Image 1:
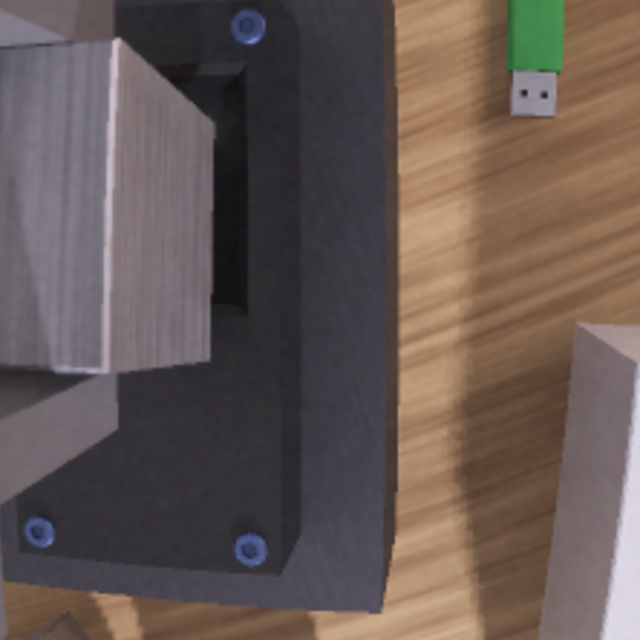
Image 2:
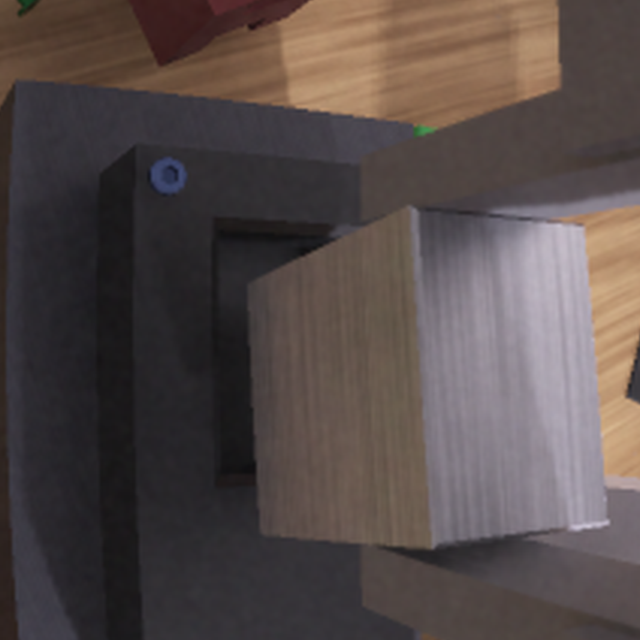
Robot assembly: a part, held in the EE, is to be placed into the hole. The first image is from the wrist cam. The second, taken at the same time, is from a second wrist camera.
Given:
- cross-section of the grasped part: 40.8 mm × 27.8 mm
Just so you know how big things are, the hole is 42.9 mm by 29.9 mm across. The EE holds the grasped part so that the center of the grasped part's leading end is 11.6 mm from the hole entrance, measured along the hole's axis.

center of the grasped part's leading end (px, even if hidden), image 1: (135, 241)
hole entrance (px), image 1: (158, 189)
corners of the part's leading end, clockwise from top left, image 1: (70, 132), (211, 127), (207, 356), (63, 352)
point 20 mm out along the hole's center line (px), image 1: (123, 183)
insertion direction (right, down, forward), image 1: [0.19, 0.02, 0.98]
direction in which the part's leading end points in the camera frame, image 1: [0.19, 0.11, 0.98]
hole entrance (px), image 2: (300, 351)
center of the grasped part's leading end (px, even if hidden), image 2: (327, 406)
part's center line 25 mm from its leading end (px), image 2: (404, 393)
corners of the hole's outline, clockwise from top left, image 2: (222, 228), (372, 237), (375, 467), (225, 475)
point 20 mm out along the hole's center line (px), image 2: (353, 347)
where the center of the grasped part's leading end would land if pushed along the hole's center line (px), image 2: (298, 405)
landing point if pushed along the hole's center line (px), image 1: (155, 241)

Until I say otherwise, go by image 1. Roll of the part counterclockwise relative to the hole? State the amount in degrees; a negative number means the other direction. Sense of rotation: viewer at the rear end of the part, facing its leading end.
0

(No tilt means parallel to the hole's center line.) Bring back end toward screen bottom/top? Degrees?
Toward screen bottom, 5°

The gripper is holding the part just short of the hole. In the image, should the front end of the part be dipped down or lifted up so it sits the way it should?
up

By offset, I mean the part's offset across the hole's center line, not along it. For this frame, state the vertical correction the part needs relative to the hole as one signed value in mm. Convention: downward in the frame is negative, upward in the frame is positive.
+9.6 mm

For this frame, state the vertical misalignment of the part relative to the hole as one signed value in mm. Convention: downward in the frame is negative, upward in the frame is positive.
-9.6 mm

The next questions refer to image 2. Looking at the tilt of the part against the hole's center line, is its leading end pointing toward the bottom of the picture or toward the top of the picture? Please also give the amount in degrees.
5° down

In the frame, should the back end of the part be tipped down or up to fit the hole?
down
